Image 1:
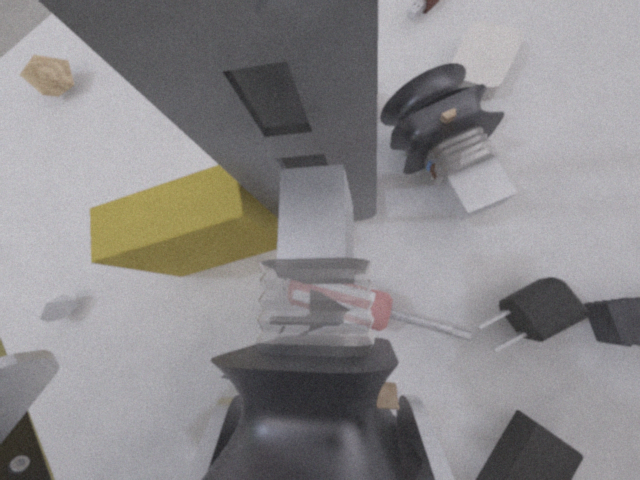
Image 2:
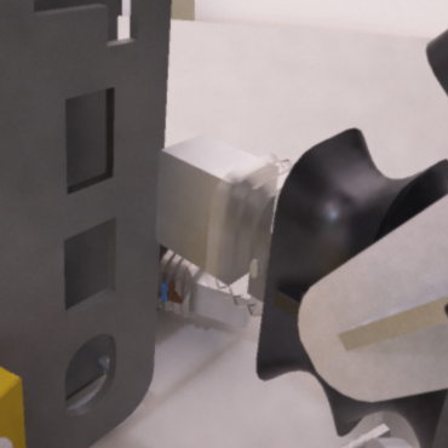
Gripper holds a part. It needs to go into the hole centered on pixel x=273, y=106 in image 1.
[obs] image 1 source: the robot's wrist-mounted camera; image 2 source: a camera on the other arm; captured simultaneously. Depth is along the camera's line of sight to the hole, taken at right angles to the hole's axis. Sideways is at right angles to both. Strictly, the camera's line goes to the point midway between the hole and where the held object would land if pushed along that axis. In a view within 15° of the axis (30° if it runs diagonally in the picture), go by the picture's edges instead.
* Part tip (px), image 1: (322, 188)
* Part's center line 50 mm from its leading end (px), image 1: (320, 380)
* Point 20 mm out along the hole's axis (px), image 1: (270, 172)
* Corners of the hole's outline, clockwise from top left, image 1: (222, 71), (286, 61), (312, 131), (264, 137)
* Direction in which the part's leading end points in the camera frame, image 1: [0.01, -0.97, 0.23]
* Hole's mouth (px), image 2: (90, 140)
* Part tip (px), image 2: (177, 186)
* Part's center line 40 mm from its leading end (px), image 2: (304, 252)
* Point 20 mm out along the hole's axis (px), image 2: (141, 167)
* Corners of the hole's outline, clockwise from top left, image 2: (65, 99), (114, 86), (113, 176), (67, 195)
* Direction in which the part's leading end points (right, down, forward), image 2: [-0.72, -0.30, 0.63]
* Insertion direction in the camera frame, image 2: [-0.72, -0.30, 0.62]
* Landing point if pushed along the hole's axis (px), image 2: (124, 158)
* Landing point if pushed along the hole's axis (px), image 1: (322, 121)
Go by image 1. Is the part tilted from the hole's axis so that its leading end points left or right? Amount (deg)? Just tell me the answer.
Right, 0.3 degrees
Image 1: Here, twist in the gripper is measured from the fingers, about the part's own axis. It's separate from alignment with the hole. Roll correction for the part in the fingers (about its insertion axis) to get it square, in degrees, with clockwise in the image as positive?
10.8°
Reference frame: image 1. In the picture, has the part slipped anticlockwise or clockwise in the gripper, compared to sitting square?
anticlockwise
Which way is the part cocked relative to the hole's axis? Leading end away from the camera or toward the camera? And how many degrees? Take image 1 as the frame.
Away, 0.1 degrees
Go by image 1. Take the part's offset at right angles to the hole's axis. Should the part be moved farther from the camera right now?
No
